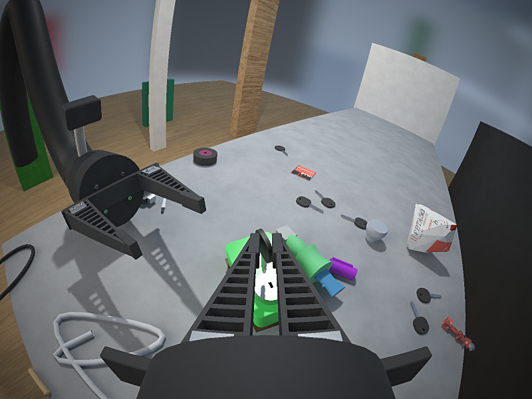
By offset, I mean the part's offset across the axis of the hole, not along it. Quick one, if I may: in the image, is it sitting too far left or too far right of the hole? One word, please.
left
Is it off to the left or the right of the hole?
left
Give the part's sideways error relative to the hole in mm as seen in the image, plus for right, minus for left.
-5.9 mm
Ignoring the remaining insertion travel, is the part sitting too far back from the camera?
Yes.
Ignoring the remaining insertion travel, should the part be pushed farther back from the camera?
No.
